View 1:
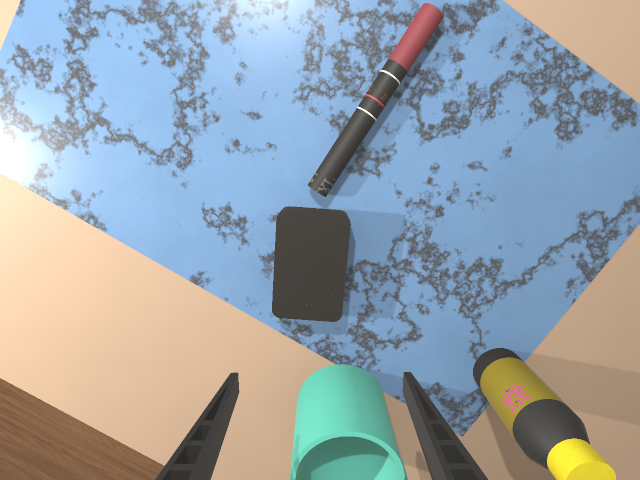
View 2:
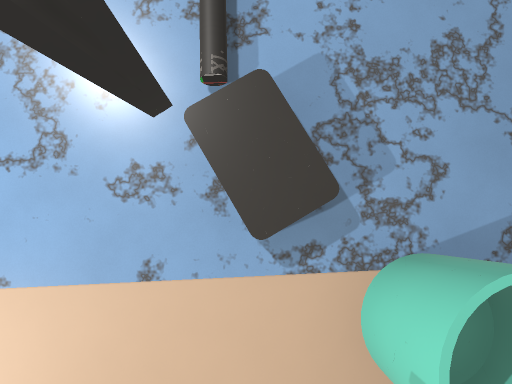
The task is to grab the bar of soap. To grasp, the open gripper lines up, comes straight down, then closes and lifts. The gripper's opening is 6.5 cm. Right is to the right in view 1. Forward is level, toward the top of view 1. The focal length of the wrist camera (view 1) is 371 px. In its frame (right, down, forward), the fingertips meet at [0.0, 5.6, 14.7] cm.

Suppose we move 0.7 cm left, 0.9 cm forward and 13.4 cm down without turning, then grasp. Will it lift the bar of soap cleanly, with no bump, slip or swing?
Yes

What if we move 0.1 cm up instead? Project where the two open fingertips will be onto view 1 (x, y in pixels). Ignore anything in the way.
[238, 384] and [403, 383]

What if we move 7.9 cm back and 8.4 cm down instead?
[271, 412] and [369, 412]
